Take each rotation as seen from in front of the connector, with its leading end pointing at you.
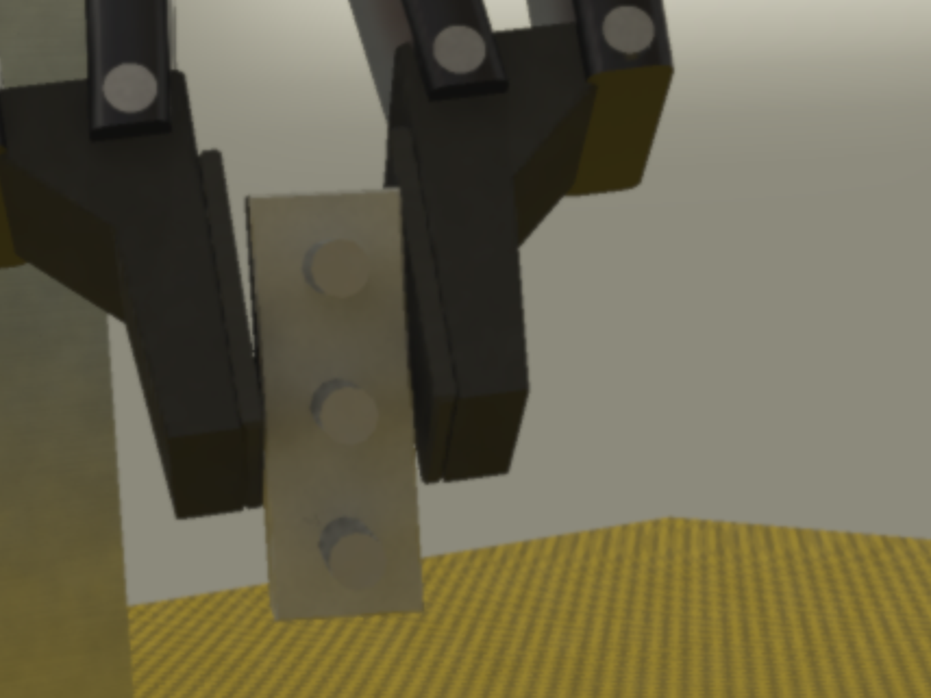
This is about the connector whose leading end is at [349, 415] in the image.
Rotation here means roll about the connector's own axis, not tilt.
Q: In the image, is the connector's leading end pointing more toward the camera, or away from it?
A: Toward
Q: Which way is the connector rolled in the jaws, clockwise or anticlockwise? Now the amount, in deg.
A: 4° clockwise
